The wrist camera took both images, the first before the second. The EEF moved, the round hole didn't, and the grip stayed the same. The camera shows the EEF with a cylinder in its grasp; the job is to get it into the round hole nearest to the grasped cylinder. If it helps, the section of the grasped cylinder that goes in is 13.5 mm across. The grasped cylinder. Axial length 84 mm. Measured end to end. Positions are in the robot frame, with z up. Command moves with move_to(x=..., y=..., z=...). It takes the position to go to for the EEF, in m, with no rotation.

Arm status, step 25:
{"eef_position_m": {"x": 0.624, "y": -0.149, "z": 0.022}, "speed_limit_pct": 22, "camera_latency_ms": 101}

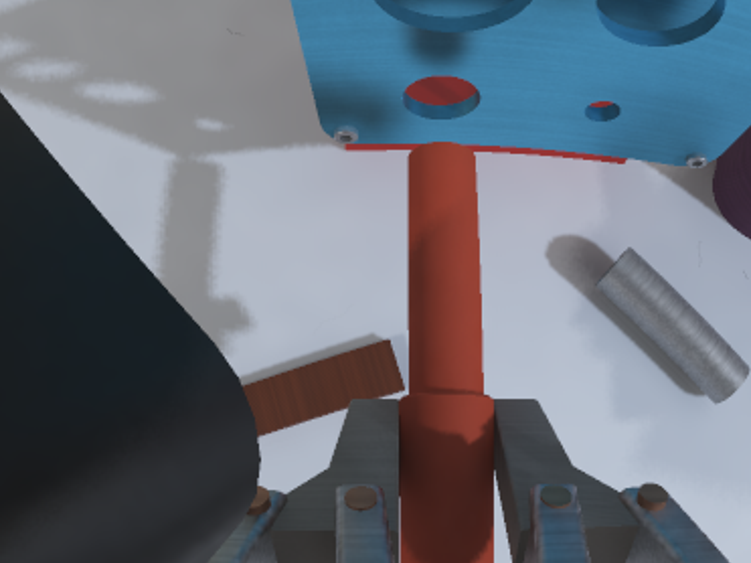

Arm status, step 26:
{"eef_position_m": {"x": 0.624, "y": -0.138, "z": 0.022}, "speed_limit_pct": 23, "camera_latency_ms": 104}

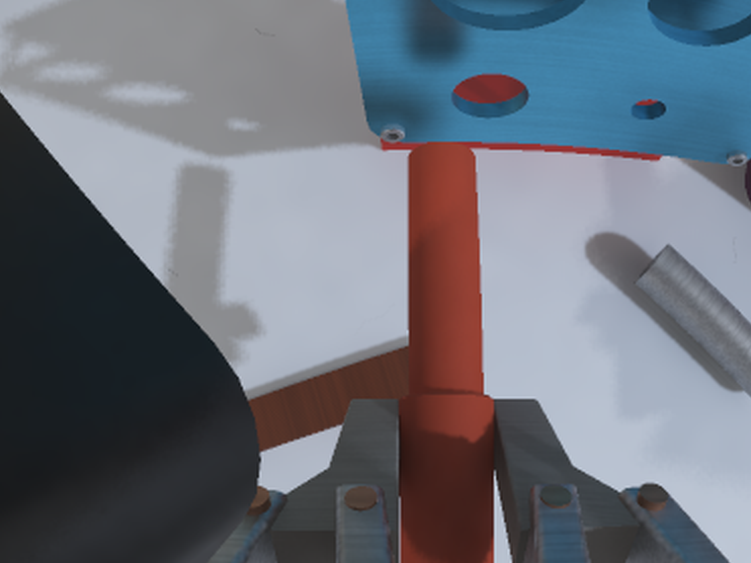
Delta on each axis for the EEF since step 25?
{"x": 0.000, "y": 0.011, "z": 0.000}
